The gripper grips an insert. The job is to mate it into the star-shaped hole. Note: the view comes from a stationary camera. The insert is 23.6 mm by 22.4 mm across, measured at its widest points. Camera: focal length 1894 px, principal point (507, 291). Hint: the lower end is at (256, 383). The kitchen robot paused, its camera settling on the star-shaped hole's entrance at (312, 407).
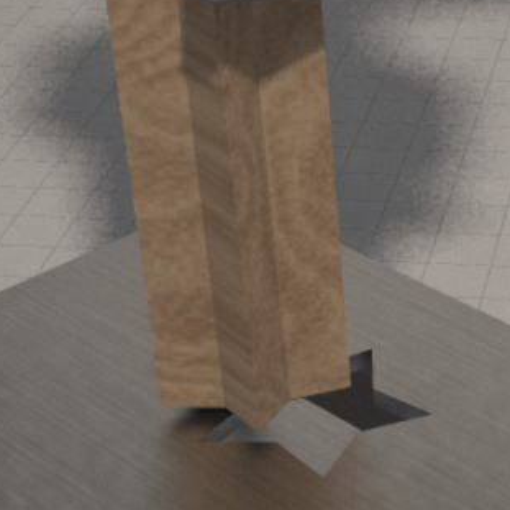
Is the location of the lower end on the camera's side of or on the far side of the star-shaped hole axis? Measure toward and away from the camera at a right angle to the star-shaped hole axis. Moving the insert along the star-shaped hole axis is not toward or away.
far side

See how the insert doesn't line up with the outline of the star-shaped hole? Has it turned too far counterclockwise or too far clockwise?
clockwise
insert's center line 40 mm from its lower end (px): (225, 93)
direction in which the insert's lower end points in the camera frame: [0.02, 0.87, 0.50]
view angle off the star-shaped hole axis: 57°
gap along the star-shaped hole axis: 1.1 mm
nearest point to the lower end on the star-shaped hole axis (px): (311, 399)
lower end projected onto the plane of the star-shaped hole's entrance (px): (256, 390)
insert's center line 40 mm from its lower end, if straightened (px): (225, 93)
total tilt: 0°
